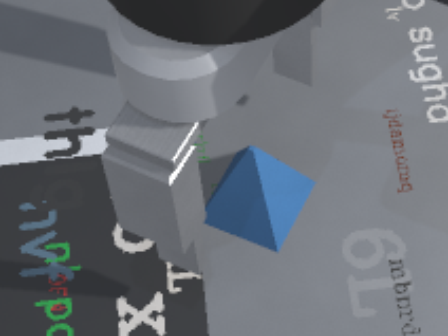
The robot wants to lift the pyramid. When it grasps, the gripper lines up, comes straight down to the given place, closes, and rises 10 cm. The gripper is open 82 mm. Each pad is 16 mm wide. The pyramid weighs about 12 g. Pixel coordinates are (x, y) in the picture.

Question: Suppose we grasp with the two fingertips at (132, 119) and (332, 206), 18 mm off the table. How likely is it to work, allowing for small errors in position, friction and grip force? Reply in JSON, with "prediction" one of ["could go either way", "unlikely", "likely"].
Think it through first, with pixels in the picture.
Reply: Way in: clear.
The fingers overlap it by 17 mm from their tips.
Width at the pads: 15 mm
Once gripped, the pads press on it about 25° from head-on.
Weight: about 12 g
Center of mass: (255, 187), 1 mm horizontally from the middle of where it's gripped
The pads can hold that.
Answer: {"prediction": "likely"}
